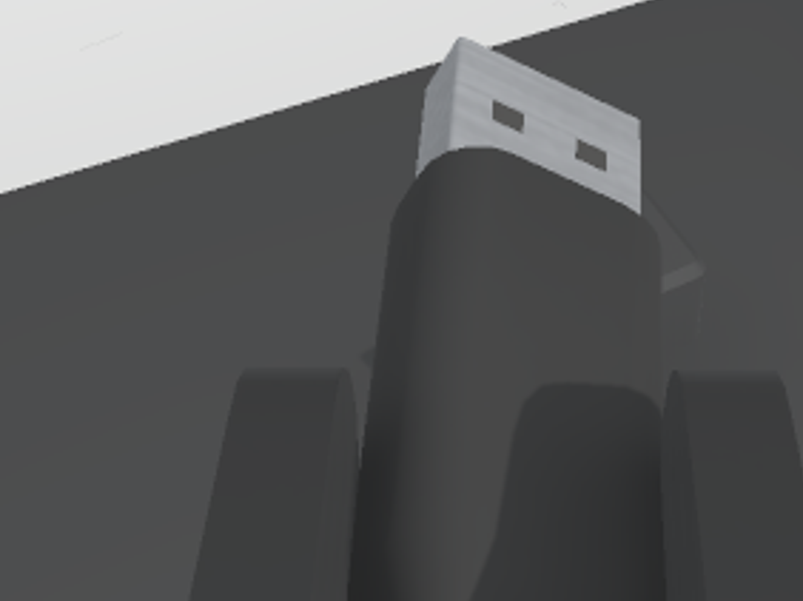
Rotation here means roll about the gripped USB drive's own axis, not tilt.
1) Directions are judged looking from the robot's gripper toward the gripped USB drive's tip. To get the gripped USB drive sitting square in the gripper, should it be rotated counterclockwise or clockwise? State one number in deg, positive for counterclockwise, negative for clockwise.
28.2
